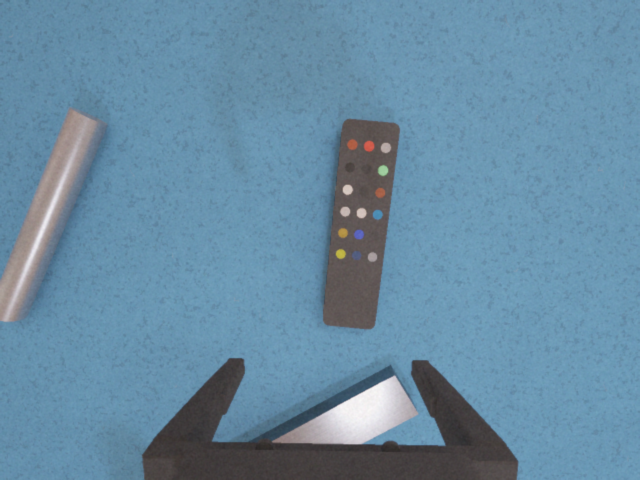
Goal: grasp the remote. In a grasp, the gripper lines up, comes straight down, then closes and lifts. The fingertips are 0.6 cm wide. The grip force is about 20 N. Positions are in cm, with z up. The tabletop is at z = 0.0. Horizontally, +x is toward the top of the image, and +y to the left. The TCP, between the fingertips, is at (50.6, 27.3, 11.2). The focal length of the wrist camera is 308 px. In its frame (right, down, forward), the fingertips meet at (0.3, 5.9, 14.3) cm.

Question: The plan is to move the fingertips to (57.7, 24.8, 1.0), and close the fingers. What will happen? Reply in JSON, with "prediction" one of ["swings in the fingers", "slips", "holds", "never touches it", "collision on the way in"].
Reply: {"prediction": "holds"}

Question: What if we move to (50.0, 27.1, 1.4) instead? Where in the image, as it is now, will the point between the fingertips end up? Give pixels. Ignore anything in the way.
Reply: (331, 305)

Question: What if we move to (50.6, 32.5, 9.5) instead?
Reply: (229, 347)

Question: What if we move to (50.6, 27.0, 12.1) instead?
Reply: (334, 378)

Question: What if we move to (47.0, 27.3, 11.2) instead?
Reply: (327, 437)
